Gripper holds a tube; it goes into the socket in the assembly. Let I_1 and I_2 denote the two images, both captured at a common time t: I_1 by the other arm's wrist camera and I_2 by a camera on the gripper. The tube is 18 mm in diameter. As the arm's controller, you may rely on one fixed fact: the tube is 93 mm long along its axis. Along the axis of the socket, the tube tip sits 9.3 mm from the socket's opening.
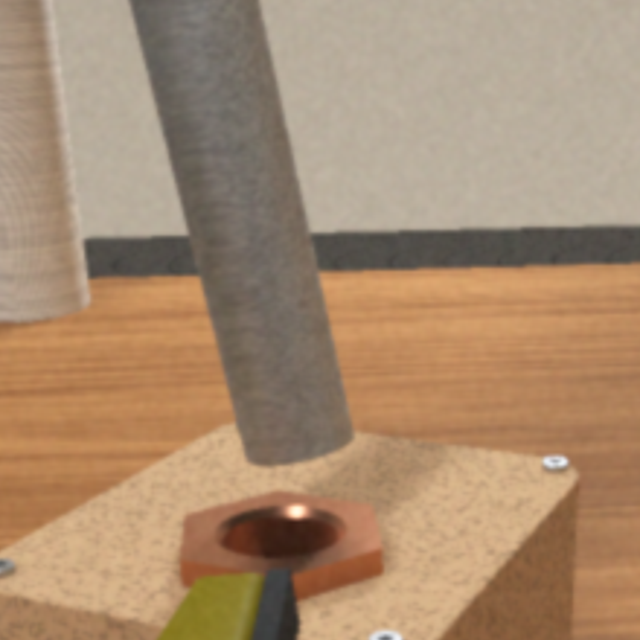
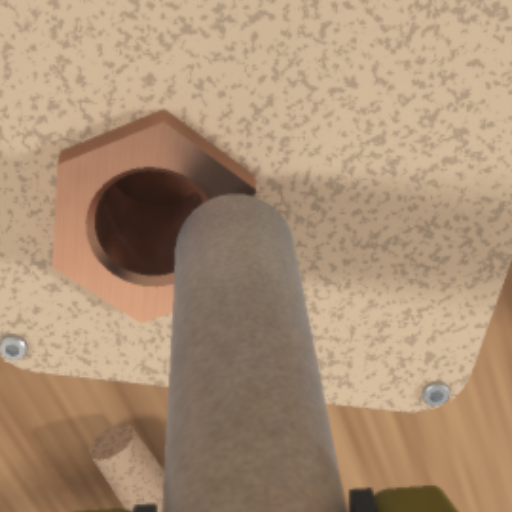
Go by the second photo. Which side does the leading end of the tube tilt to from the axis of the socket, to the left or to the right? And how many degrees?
0°
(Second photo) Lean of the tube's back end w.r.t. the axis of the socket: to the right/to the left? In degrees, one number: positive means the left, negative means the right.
0
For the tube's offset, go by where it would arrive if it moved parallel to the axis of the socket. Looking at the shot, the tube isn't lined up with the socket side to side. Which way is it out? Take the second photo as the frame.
Right
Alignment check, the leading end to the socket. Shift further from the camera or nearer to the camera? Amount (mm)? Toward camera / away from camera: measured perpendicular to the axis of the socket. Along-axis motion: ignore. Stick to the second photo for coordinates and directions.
further, 1.3 mm
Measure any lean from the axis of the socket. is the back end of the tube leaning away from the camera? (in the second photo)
no
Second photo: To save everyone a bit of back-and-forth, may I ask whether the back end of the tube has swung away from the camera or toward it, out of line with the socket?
Toward
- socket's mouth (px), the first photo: [280, 530]
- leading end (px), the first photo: [300, 447]
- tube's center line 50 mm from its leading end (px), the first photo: [223, 123]
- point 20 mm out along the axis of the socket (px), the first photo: [272, 407]
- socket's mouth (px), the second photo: [151, 229]
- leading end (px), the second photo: [235, 253]
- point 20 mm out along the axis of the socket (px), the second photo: [147, 297]
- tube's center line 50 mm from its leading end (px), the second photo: [245, 399]
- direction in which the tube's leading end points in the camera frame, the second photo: [-0.01, -0.55, 0.84]
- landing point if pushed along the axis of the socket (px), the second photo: [233, 223]
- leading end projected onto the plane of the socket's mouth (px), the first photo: [303, 500]
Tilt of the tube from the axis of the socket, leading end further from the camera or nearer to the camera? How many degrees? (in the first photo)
nearer, 4°
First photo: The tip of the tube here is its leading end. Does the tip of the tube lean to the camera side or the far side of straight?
It leans to the camera side, by 4°.
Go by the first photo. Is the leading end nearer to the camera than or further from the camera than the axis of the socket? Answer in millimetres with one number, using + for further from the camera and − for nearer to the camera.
12.4
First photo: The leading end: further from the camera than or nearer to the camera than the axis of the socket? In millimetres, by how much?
further, 12.4 mm
